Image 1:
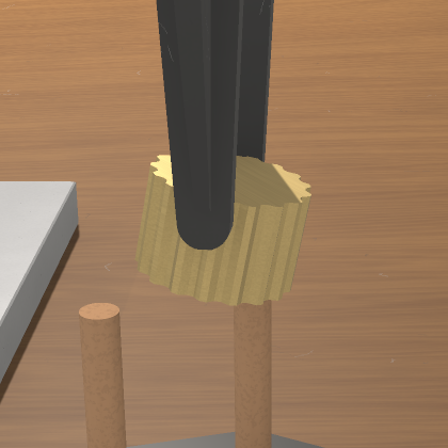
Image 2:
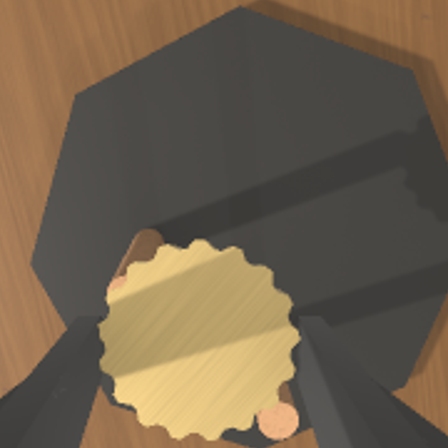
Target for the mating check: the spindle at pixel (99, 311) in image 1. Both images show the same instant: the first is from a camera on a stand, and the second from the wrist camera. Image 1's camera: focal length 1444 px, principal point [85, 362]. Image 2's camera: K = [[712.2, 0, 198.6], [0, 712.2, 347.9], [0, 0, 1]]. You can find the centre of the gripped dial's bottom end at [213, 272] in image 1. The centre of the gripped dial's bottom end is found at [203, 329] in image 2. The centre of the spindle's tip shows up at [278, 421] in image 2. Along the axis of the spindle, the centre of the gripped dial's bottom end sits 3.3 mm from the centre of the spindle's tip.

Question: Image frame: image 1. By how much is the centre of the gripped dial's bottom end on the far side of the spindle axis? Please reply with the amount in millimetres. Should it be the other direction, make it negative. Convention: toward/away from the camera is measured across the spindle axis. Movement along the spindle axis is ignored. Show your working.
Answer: Image 1: leading end at [213, 272], spindle at [99, 311]
Image 2: leading end at [203, 329], spindle at [278, 421]
Let g be the gap along the axis, d the offset away from image 1's camera, and s the offset to the right in image 1
s ≈ 24.0 mm
In image 1 it looks 6.7 mm out along the axis: 0.91 g + 0.41 d - 0.02 s = 6.7
In image 2 it looks -9.5 mm across the axis (right is positive): -1.0 d + 0.02 s = -9.5
Solving: g = 3.4 mm, d = 10.0 mm
=> 10.0
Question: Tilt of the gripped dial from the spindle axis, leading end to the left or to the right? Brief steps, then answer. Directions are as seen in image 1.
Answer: Leading end at [213, 272]
10 mm back along its center line: [221, 227]
If it were straight, that would be at [212, 227]
The difference has a component of 9.3 px to the right
At about 4.85 px/mm, that's 9.3 / 4.85 = 1.9 mm
Its rear end leans asin(1.9 / 10) = 11° that way, so its leading end points to the left
=> left
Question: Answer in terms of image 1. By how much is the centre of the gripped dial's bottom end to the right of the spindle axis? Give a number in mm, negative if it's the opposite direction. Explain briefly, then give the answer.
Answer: Leading end at [213, 272], spindle at [99, 311]
Gap along the axis ≈ 3.3 mm
Pushed straight on, it lands at [213, 286]
Its miss has a component of 115.1 px to the right
Scale that way ≈ 4.81 px/mm
Offset = 115.1 / 4.81 = 23.9 mm
=> 23.9
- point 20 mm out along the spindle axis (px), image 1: [93, 219]
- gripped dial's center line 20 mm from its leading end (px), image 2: [197, 341]
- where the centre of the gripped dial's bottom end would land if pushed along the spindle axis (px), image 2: [203, 324]
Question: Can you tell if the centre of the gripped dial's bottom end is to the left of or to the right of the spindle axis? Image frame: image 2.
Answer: left
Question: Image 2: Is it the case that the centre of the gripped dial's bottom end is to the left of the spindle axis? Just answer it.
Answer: yes
